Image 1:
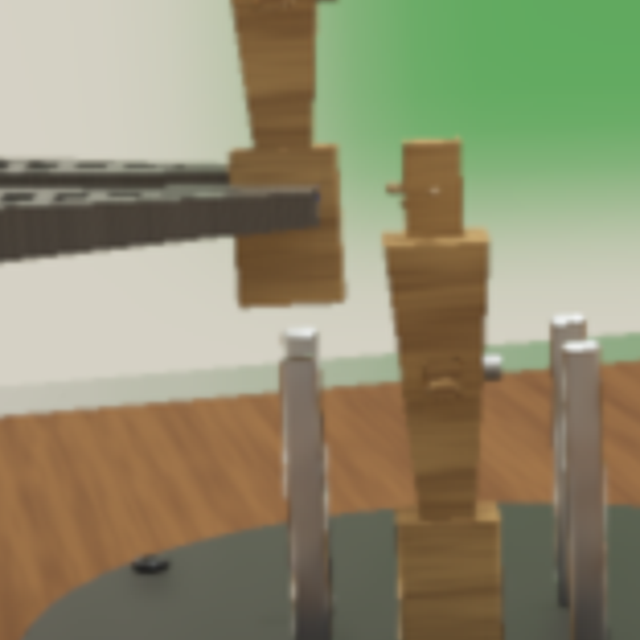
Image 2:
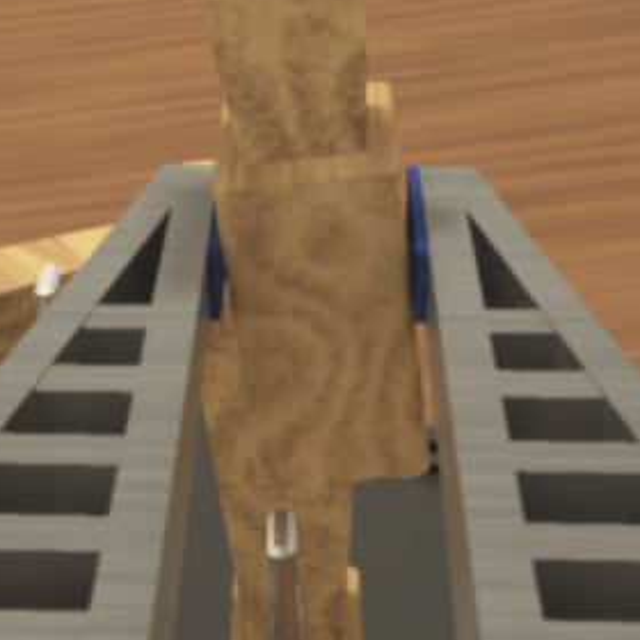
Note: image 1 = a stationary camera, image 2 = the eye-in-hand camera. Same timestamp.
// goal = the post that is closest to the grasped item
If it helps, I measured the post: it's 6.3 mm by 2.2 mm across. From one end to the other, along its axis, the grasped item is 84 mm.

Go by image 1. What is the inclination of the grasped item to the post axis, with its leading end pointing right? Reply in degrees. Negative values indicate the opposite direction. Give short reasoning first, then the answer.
Leading end at [292, 302]
30 mm back along its center line: [281, 108]
If it were straight, that would be at [281, 108]
The difference has a component of 0.4 px left
At about 6.53 px/mm, that's 0.4 / 6.53 = 0.1 mm
Its rear end leans asin(0.1 / 30) = 0° that way
So: 0
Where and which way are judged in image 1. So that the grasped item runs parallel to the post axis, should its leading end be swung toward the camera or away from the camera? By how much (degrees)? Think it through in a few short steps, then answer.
If it were straight, the grasped item would be seen about 80° from end-on
It's seen about 85° from end-on
Its rear end leans 85 - 80 = 5° away from the camera, so its leading end points toward the camera
So: away, 5°
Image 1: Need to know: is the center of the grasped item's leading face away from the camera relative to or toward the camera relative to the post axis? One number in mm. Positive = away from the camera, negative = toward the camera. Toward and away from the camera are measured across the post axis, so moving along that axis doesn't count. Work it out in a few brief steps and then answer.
Image 1: leading end at [292, 302], post at [297, 356]
Image 2: leading end at [343, 421], post at [280, 527]
Let g be the gap along the axis, d the offset away from image 1's camera, and s the offset to the right in image 1
s ≈ -0.3 mm
In image 1 it looks 8.4 mm out along the axis: 0.98 g + 0.19 d = 8.4
In image 2 it looks 5.2 mm across the axis (right is positive): -1.0 d + 0.01 s = 5.2
Solving: g = 9.6 mm, d = -5.2 mm
So: -5.2
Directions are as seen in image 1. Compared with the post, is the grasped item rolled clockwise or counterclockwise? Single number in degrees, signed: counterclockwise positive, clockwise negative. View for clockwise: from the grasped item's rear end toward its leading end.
-1
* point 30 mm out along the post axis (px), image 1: [286, 167]
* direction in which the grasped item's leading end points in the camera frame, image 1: [0.05, 0.98, 0.19]
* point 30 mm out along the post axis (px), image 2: [259, 179]
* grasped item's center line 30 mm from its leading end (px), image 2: [295, 53]
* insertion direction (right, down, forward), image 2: [0.06, 0.91, 0.41]
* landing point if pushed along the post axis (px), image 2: [347, 526]
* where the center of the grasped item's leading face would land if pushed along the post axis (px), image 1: [296, 363]
